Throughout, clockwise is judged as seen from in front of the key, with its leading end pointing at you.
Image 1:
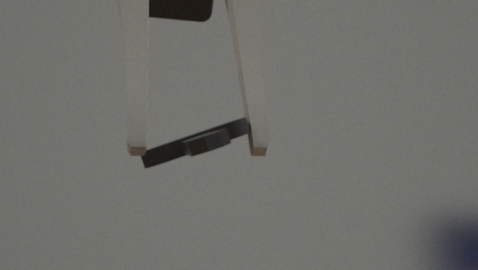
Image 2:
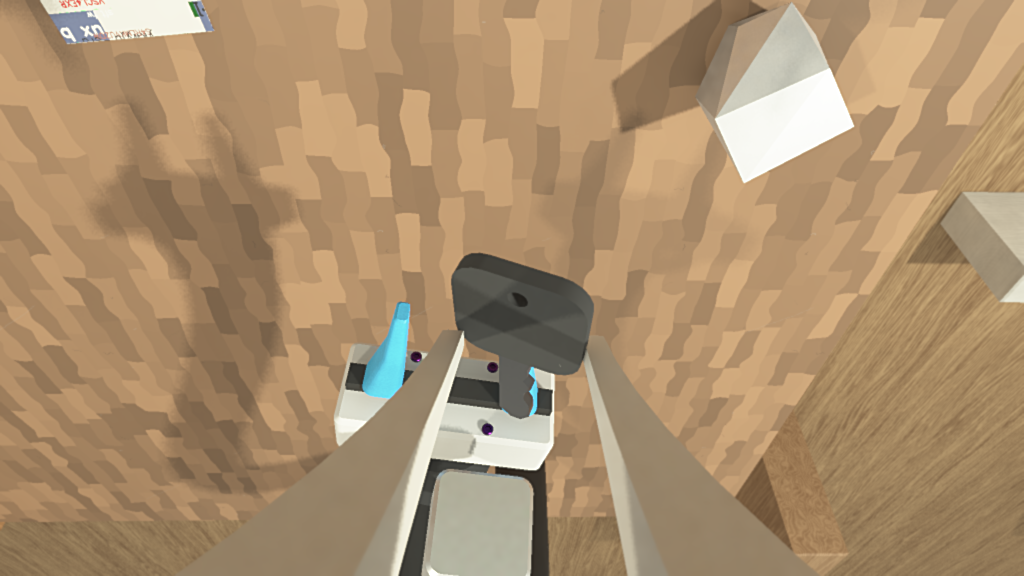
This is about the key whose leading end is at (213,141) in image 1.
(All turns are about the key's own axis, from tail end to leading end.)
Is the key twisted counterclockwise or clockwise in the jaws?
counterclockwise

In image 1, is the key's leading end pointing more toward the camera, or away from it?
toward

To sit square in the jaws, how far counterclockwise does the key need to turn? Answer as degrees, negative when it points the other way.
-19.4
